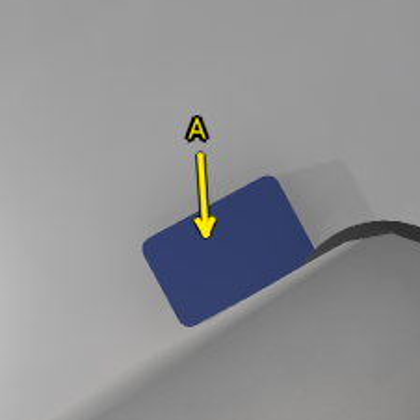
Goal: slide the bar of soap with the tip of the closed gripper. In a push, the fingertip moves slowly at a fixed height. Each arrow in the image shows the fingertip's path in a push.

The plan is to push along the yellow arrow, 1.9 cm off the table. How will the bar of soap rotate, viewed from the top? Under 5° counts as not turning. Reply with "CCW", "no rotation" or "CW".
CCW
